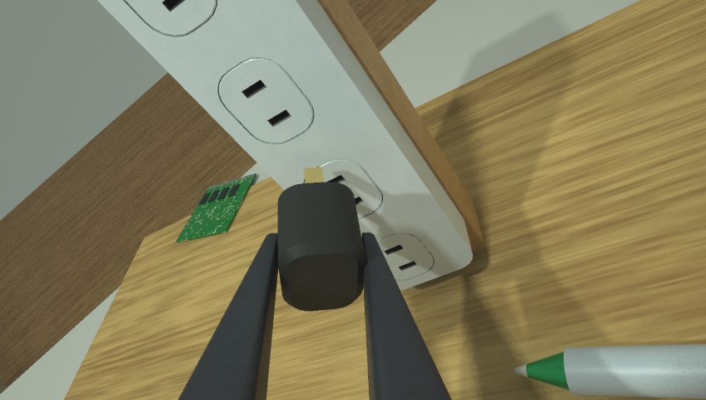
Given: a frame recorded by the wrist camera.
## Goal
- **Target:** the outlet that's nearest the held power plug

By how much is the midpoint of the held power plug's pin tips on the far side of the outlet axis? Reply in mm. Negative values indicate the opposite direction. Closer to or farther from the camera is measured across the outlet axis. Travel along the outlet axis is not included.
-9

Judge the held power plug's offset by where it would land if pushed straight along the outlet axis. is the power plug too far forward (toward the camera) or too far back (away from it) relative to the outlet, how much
too far forward, 9 mm

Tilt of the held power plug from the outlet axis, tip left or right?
left

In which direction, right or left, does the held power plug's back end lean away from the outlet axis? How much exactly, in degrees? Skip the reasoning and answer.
right, 7 degrees

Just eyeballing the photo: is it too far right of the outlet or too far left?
It's too far left.

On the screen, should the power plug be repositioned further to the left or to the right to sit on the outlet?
It should be repositioned further to the right.

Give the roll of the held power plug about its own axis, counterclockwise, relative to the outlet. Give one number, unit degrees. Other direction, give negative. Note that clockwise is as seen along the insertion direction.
-34

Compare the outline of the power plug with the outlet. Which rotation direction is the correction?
Counterclockwise

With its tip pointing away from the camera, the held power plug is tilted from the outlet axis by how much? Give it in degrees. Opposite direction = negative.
-1
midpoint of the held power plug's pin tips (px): (313,182)
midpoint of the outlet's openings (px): (343,192)
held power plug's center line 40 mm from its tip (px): (322,273)
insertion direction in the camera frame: [0.00, -0.68, 0.73]
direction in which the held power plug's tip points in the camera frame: [-0.12, -0.69, 0.71]
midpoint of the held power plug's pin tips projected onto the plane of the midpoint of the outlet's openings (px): (314,171)
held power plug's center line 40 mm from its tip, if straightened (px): (304,271)
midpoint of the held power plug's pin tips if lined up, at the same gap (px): (343,203)
